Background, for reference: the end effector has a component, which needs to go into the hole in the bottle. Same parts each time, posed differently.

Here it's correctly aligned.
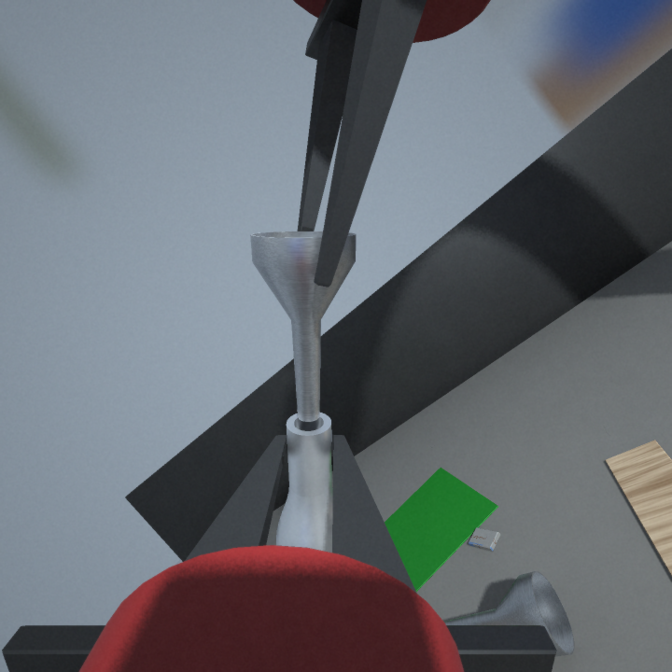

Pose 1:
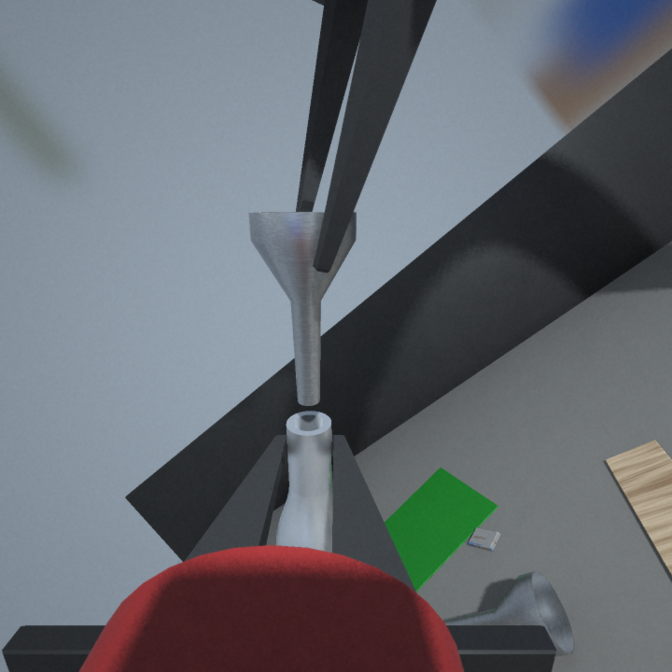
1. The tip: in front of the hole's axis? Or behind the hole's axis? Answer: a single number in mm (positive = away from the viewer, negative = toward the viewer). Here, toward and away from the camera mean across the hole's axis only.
0

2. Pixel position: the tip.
[308, 400]

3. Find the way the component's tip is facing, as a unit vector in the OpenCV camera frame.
[0.00, 0.94, 0.33]

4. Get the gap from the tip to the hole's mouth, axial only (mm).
11 mm

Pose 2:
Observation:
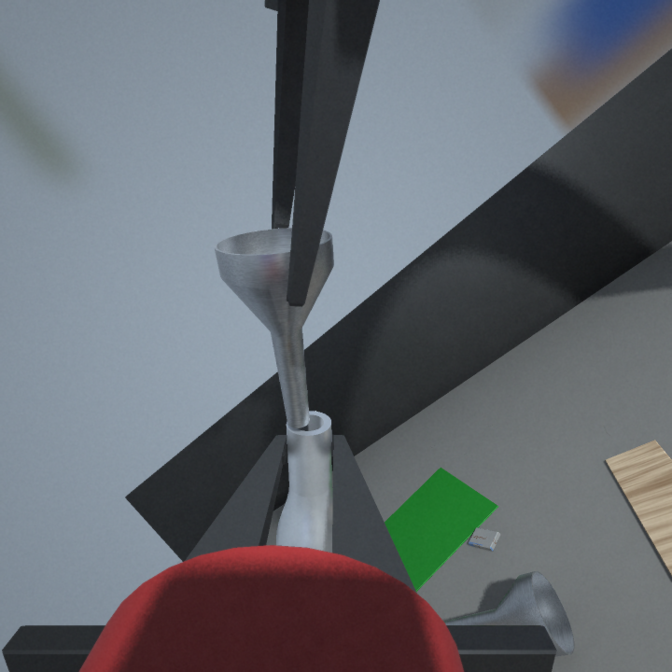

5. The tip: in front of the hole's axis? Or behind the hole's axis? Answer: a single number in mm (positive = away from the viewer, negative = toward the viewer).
-4

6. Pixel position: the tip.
[298, 420]

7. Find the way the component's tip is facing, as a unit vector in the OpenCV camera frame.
[0.06, 0.89, 0.46]

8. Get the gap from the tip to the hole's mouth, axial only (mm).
4 mm

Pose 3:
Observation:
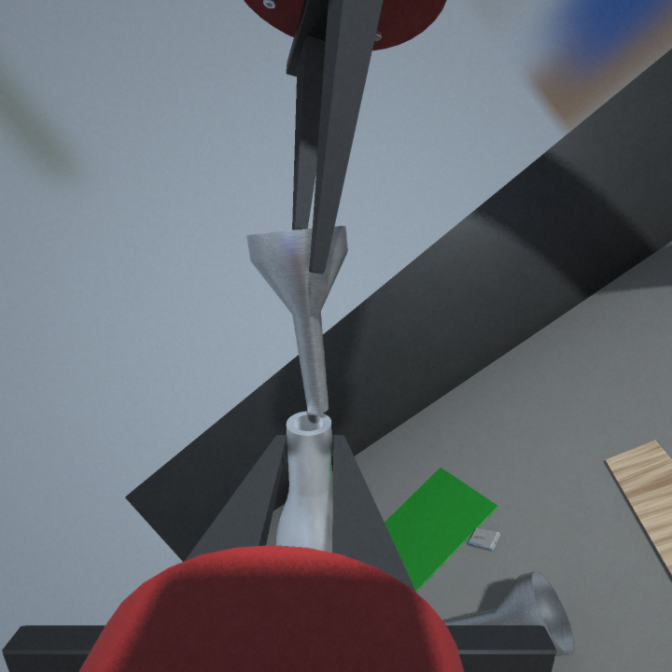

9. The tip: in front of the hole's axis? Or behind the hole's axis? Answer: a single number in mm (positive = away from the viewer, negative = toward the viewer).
+4

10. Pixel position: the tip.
[318, 408]

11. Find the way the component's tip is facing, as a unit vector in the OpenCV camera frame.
[0.10, 0.96, 0.27]

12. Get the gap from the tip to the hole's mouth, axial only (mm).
5 mm

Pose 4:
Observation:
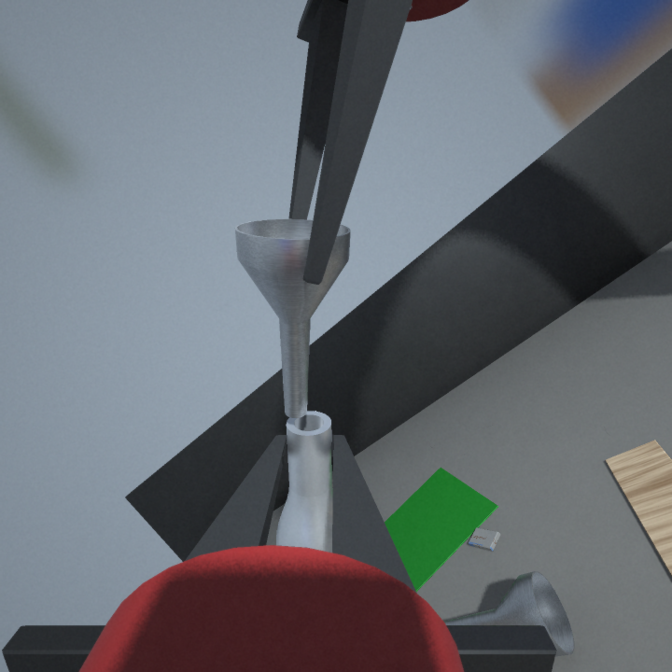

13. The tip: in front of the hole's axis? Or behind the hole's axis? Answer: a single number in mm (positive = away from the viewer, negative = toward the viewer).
-1

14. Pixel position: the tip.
[295, 411]

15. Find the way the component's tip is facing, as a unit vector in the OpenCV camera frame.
[-0.04, 0.90, 0.44]

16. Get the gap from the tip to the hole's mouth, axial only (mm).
7 mm

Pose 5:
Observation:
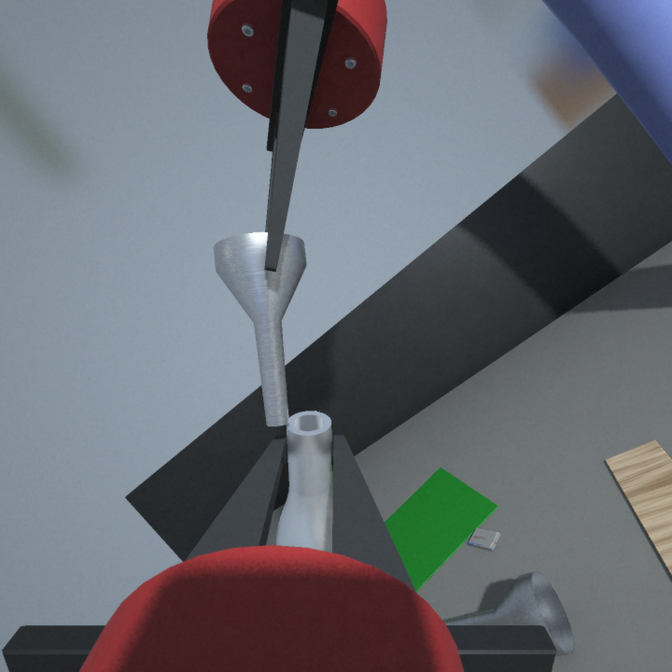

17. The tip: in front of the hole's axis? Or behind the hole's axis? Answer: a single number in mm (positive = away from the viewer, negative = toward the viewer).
-2

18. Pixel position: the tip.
[278, 424]

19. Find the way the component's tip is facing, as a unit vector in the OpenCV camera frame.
[0.11, 0.99, -0.03]

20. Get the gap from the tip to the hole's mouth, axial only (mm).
2 mm

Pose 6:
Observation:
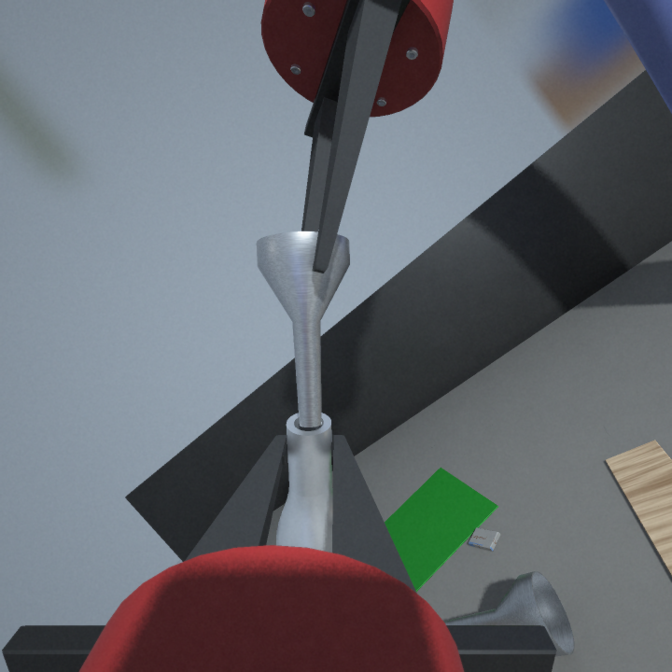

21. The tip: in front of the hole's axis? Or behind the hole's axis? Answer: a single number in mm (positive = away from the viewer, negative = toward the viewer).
-5

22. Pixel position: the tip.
[310, 424]

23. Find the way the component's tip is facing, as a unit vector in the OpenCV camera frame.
[0.04, 1.00, 0.03]

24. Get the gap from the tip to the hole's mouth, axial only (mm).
2 mm

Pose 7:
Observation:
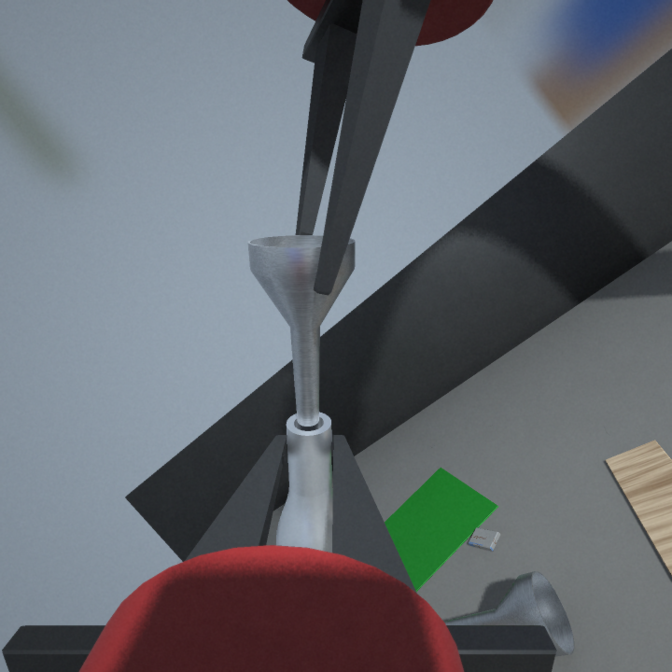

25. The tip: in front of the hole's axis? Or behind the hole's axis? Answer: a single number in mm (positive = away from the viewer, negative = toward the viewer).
0

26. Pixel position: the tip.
[308, 420]

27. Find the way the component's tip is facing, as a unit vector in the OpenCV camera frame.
[0.00, 0.93, 0.36]

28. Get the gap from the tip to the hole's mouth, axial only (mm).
1 mm
